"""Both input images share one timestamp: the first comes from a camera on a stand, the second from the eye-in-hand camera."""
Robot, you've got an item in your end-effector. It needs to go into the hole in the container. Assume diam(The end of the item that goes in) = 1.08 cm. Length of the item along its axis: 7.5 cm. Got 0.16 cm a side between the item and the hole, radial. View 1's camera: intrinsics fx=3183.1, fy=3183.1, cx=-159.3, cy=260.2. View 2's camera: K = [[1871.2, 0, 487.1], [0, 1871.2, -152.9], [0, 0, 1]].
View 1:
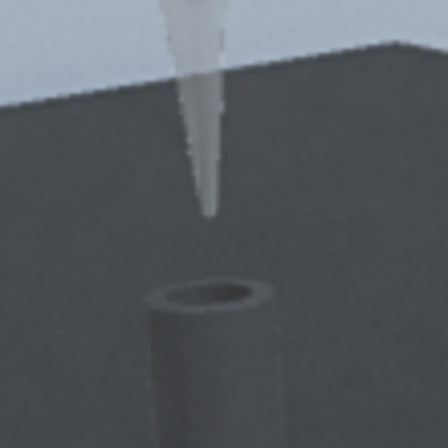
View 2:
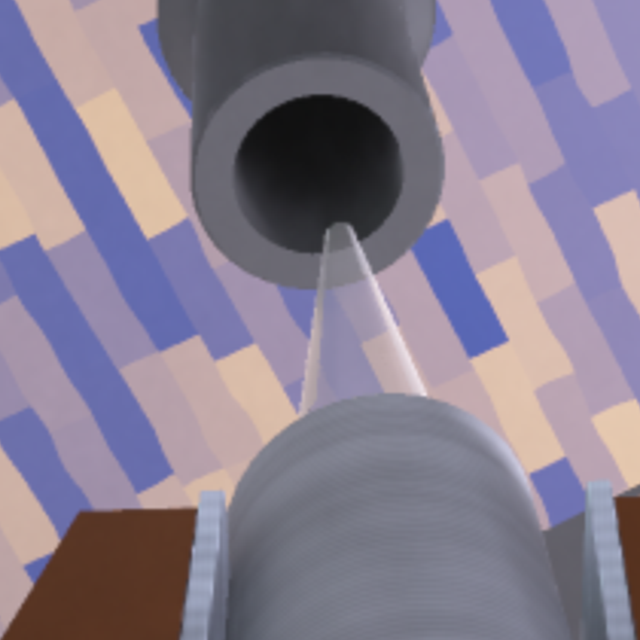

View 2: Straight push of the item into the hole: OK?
Yes. It's lined up and straight, so slide it straight in.

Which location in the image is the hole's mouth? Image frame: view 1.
(208, 294)

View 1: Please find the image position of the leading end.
(209, 215)

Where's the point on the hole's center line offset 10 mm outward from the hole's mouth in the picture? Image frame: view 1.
(204, 232)

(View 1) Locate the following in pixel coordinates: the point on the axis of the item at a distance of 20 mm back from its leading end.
(200, 91)

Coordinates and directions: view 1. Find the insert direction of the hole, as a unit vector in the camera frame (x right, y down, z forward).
[0.09, 0.97, 0.21]

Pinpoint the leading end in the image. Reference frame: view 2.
(339, 235)

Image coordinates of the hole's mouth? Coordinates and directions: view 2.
(318, 174)

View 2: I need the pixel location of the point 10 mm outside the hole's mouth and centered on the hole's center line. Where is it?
(325, 226)

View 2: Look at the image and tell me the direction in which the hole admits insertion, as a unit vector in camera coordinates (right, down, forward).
[-0.14, -0.23, 0.96]

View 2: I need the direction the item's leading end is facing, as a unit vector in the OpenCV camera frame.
[-0.14, -0.24, 0.96]

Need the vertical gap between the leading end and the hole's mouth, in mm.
12.7

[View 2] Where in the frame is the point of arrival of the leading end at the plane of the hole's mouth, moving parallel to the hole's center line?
(329, 168)

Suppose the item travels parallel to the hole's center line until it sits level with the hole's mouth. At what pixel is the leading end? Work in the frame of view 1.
(215, 293)
